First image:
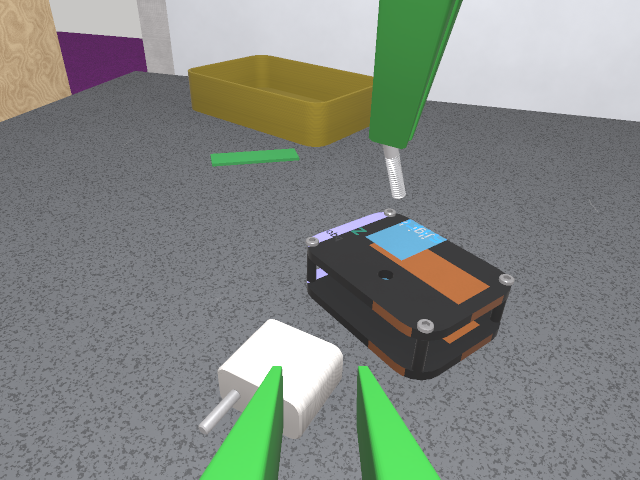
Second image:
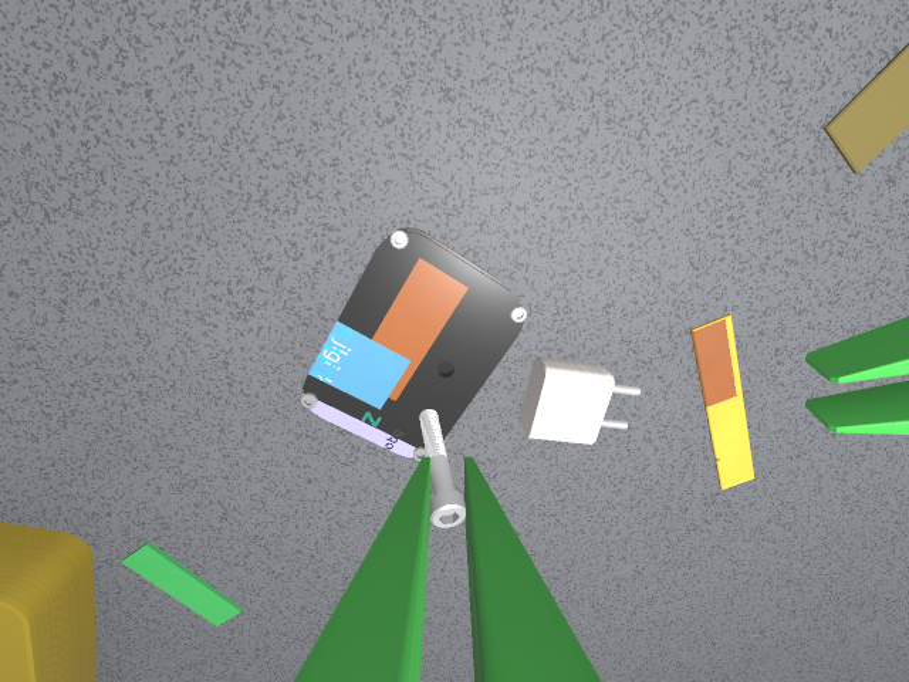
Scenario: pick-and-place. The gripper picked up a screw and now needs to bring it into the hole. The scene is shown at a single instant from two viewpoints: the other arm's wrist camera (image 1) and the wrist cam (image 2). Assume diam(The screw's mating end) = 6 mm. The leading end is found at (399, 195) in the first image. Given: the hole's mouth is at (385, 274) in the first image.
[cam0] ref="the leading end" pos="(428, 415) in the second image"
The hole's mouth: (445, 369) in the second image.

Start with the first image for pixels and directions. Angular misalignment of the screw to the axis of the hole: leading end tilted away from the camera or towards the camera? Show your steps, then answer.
Leading end at (399, 195)
20 mm back along its center line: (391, 153)
If it were straight, that would be at (404, 151)
The difference has a component of 1.5 px towards the camera
At about 0.91 px/mm, that's 1.5 / 0.91 = 1.6 mm
Its tail end leans asin(1.6 / 20) = 5° that way, so its leading end points away from the camera
Answer: away
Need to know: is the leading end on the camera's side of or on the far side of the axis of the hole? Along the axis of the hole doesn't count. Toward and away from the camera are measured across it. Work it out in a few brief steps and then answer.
The first image: leading end at (399, 195), hole at (385, 274)
The second image: leading end at (428, 415), hole at (445, 369)
Let g be the gap along the axis, d the offset away from the first image's camera, and s the offset to the right in the first image
s ≈ 1.4 mm
In the first image it looks 34.1 mm out along the axis: 0.82 g + 0.58 d = 34.1
In the second image it looks -7.5 mm across the axis (right is positive): -1.0 d - 0.06 s = -7.5
Solving: g = 36.3 mm, d = 7.4 mm
Answer: far side
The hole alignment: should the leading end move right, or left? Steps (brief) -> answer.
Leading end at (399, 195), hole at (385, 274)
Gap along the axis ≈ 36.6 mm
Pushed straight in, it lands at (390, 265)
Its miss has a component of 3.2 px right
Scale that way ≈ 2.2 px/mm
Offset = 3.2 / 2.2 = 1.5 mm
Answer: left
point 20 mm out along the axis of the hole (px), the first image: (390, 237)
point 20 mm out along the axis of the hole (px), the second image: (448, 391)
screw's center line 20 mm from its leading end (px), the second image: (438, 464)
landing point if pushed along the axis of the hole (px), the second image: (427, 369)
